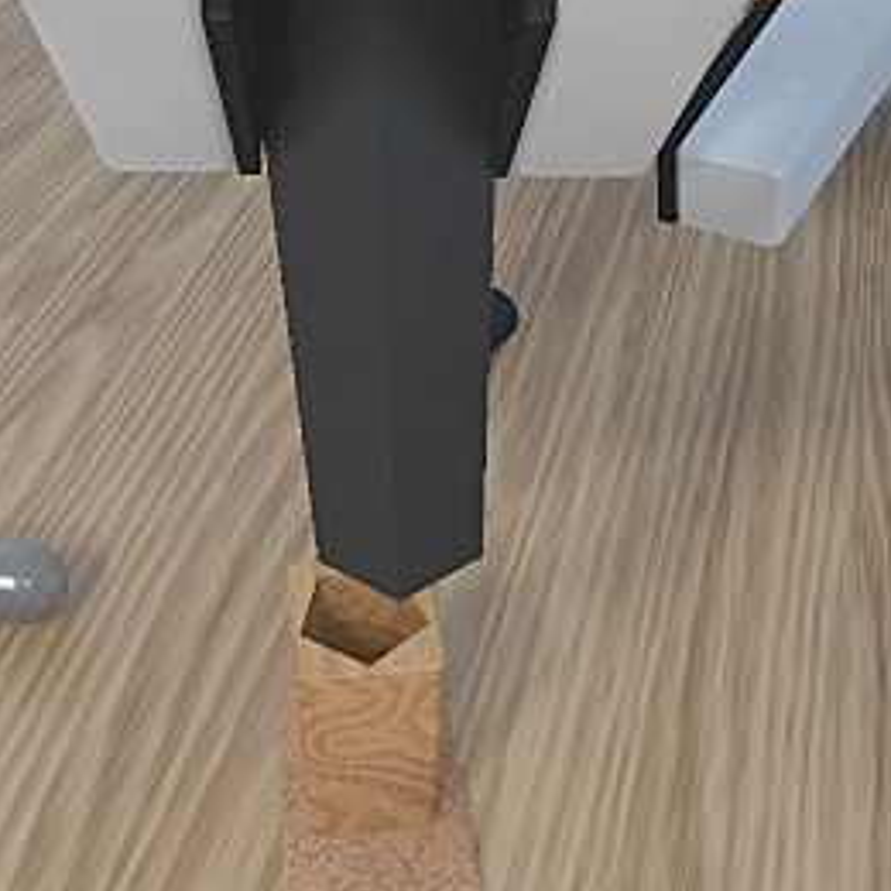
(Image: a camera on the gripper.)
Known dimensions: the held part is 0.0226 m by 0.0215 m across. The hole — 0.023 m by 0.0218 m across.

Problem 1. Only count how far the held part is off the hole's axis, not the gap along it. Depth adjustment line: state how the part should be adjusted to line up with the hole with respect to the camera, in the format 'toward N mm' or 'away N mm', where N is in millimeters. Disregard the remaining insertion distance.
away 17 mm
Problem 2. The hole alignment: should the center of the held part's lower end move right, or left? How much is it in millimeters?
6 mm left
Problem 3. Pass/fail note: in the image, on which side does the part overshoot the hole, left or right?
Right
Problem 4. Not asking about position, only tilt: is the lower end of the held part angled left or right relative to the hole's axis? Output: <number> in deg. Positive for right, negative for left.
2.3
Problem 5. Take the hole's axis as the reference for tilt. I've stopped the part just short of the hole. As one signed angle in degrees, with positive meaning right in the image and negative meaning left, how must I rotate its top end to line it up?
2.3°
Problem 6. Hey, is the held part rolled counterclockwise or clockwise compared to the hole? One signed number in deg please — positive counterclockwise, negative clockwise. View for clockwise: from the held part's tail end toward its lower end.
-6.9
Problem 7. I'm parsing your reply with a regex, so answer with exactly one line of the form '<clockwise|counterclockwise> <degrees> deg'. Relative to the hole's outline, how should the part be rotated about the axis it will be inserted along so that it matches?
counterclockwise 6.9 deg
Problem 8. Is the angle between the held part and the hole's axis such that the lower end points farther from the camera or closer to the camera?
closer
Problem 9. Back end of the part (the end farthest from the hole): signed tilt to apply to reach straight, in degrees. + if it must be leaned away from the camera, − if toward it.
-2.3°
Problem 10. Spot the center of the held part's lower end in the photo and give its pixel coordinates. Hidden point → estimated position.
(399, 546)
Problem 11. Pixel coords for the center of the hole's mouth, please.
(362, 612)
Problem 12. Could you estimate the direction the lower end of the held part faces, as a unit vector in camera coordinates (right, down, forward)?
[0.09, 0.65, 0.75]
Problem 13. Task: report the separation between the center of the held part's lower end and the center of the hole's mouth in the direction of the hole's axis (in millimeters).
34
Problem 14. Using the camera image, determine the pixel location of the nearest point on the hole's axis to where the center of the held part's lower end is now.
(357, 466)
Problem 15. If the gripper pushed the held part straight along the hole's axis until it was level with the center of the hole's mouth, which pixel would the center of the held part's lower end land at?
(398, 690)
